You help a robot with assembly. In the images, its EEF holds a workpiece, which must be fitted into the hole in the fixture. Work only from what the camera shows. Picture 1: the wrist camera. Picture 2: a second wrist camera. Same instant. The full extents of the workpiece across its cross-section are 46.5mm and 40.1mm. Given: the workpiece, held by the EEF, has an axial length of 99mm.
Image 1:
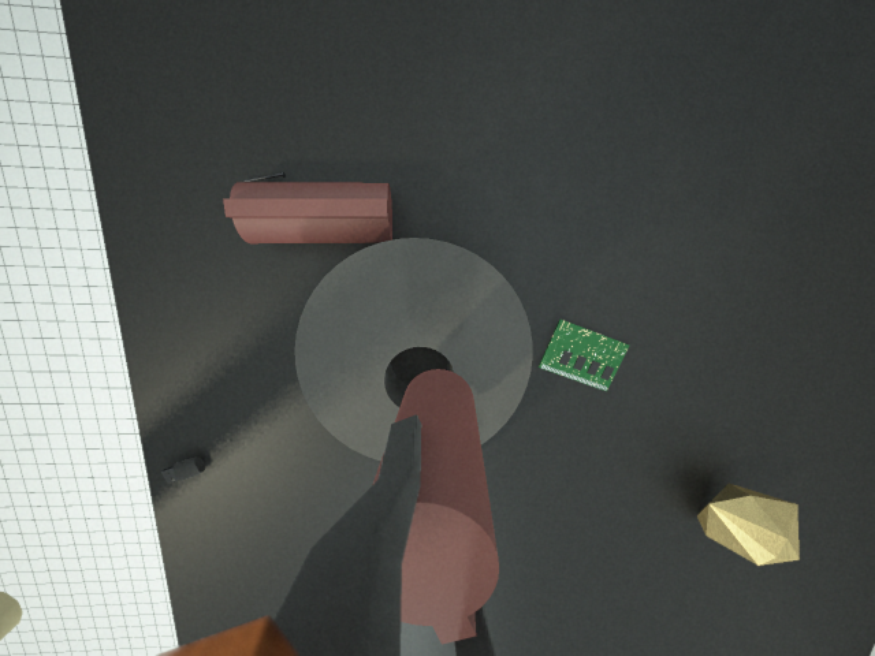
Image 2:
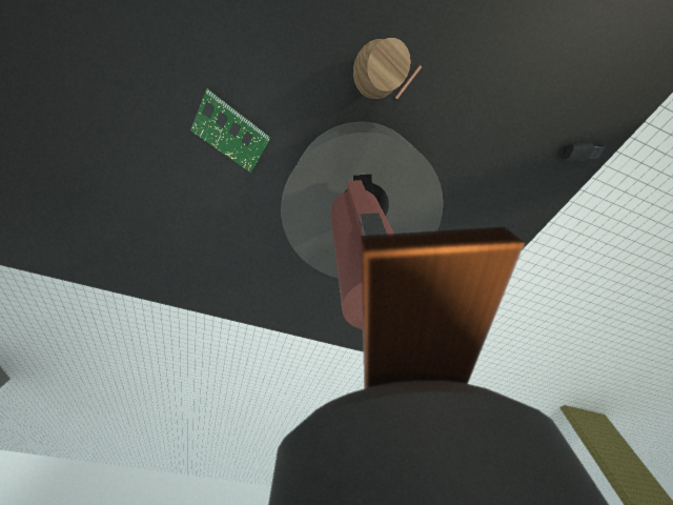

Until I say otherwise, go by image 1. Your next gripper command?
Swing the workpiece's tail end 6.3° right, pivoting on its leading end. Move the workpiece 10 mm left and 4 mm to the near side. Then guide it straight in.
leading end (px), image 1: (438,402)
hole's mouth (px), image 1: (419,380)
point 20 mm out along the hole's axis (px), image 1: (420,393)
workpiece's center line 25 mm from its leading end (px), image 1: (436,424)
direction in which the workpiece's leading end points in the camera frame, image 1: [0.05, -0.21, 0.98]
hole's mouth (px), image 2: (363,206)
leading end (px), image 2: (355,212)
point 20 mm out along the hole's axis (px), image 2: (365,216)
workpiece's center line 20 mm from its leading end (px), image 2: (358,224)
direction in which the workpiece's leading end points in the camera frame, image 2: [-0.08, -0.59, 0.80]
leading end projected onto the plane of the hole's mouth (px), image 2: (354,200)
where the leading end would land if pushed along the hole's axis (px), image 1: (436,385)
